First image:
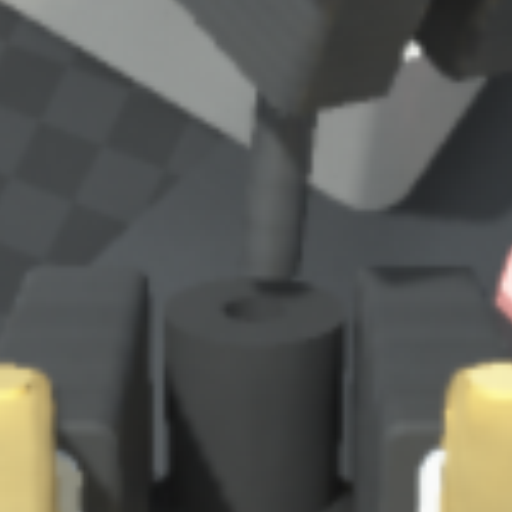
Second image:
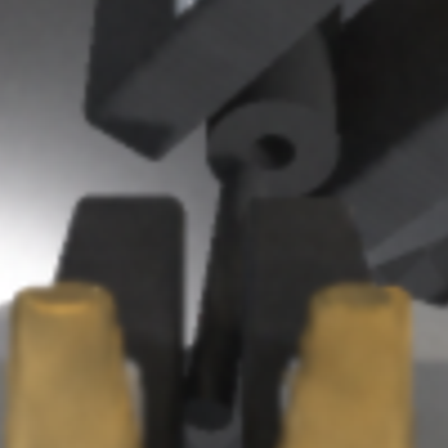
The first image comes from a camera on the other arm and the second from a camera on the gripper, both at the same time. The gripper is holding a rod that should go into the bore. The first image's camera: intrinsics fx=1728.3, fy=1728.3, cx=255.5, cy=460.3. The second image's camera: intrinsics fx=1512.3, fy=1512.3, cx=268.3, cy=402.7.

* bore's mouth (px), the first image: (255, 309)
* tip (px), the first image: (268, 270)
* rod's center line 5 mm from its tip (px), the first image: (276, 201)
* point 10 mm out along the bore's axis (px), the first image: (256, 171)
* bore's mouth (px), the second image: (272, 152)
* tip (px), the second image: (245, 178)
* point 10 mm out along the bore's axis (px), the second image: (274, 225)
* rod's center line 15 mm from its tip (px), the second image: (226, 291)
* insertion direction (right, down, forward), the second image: [-0.02, -0.78, 0.63]
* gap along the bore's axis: 1.8 mm
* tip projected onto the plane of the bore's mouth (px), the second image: (244, 165)
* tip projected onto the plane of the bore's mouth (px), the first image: (268, 294)
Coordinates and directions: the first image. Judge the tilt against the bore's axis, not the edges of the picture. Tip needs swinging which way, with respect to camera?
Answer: Away from the camera.
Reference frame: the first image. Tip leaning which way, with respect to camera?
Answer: Toward the camera.
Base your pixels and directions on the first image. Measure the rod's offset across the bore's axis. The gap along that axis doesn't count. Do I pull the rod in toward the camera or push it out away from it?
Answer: Pull it in toward the camera, 2.9 mm.
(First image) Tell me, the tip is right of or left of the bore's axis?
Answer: right
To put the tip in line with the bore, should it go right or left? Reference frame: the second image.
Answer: right
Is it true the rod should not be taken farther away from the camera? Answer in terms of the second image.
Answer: Yes
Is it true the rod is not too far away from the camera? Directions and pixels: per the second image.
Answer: No
